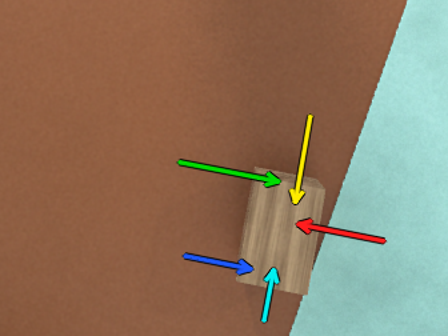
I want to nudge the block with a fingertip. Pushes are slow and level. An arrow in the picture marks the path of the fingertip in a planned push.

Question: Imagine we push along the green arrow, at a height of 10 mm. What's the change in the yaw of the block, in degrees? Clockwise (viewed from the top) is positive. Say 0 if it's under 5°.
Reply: 32
